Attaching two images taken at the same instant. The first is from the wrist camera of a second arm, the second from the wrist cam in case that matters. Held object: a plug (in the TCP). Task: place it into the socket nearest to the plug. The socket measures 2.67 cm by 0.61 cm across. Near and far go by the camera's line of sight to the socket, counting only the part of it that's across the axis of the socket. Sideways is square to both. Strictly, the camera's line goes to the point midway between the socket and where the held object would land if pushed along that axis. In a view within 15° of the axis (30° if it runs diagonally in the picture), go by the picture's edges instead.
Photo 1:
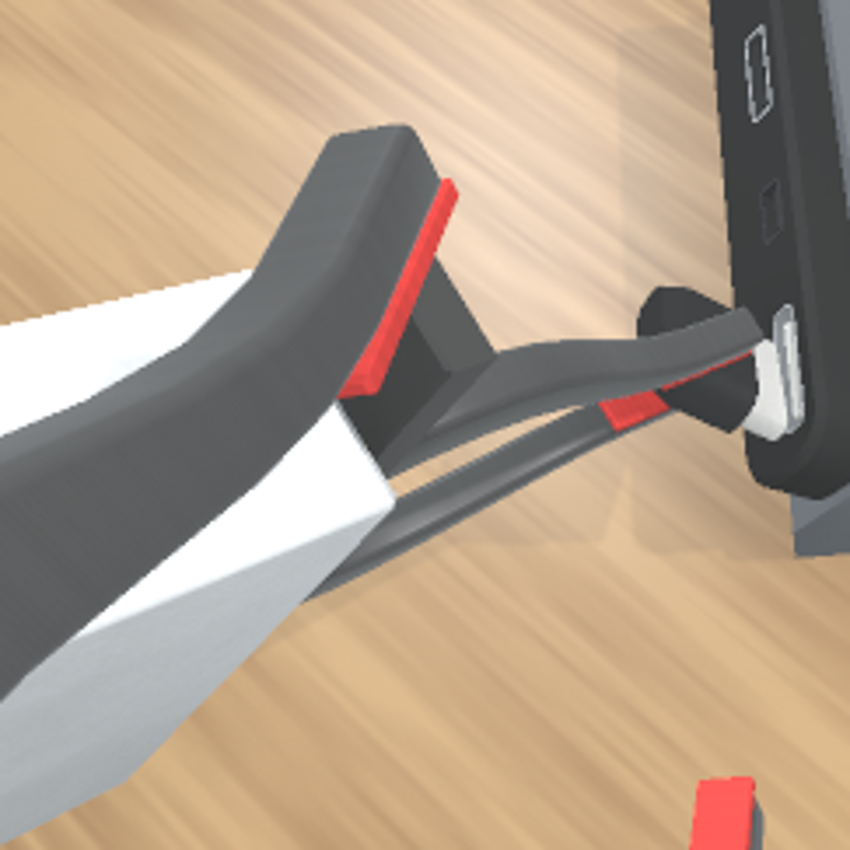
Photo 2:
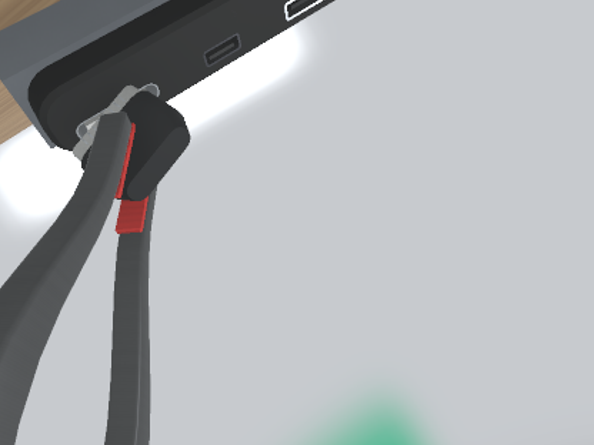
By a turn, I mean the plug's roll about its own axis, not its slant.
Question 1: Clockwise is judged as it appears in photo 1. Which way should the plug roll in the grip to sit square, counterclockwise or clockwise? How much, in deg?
16 deg clockwise
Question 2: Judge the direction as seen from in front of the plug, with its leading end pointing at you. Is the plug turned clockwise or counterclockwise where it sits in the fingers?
Clockwise
